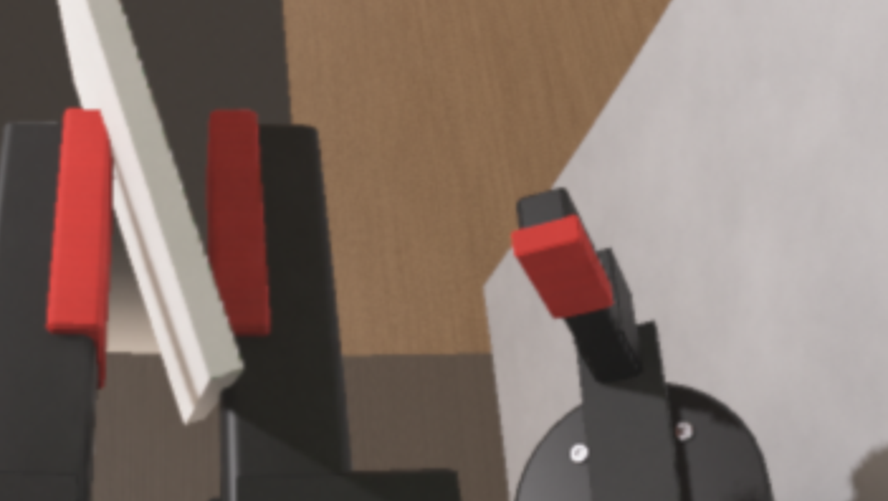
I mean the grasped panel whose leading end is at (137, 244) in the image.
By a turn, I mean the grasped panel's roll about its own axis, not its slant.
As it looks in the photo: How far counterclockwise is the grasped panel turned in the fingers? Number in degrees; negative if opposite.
18
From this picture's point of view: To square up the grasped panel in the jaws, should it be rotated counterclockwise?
No
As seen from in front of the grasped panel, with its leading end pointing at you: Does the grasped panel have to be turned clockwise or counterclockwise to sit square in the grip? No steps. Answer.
Counterclockwise
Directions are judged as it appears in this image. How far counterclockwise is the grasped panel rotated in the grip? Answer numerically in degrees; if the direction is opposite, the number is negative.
18
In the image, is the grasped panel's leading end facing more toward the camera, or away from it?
Away
